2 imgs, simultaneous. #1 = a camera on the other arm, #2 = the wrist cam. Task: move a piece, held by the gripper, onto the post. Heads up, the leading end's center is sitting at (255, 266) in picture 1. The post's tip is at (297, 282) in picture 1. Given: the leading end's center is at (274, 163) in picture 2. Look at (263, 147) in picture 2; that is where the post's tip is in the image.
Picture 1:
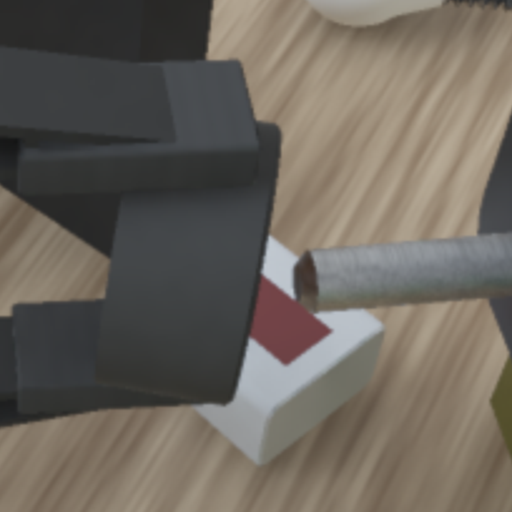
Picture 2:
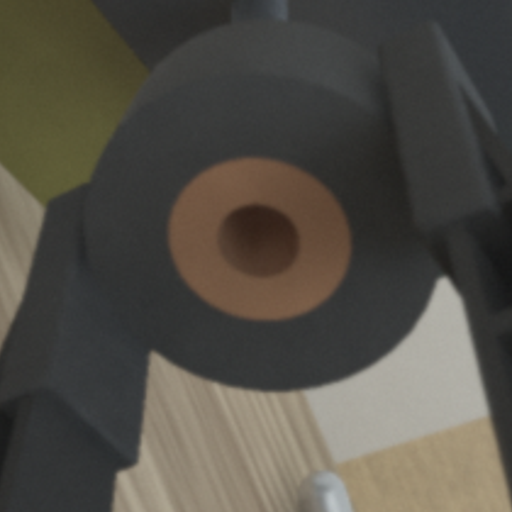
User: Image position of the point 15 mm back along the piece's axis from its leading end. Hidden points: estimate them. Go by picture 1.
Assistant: (142, 247)
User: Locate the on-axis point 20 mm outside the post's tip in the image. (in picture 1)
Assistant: (147, 295)
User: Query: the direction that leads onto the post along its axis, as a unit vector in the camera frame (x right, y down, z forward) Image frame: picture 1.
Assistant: [0.99, -0.09, 0.06]
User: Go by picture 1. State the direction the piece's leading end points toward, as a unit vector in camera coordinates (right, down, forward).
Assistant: [0.98, 0.17, -0.09]
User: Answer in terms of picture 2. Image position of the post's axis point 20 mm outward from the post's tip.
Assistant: (266, 269)
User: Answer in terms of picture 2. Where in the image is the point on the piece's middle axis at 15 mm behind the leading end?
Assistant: (261, 226)
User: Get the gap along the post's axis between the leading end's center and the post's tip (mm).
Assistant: 5.5 mm
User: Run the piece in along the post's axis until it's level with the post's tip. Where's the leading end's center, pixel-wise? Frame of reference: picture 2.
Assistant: (273, 133)
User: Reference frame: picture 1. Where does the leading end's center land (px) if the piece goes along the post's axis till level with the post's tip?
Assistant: (297, 263)
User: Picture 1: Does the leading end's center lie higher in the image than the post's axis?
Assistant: yes
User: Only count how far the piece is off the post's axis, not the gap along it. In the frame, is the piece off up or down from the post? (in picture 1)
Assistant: up
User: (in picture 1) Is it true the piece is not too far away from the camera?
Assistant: Yes
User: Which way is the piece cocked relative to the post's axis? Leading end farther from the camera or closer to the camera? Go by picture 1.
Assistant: closer
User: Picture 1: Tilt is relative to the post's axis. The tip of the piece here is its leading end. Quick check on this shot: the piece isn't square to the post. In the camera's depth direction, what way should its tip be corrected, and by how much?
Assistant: Away from the camera, 10°
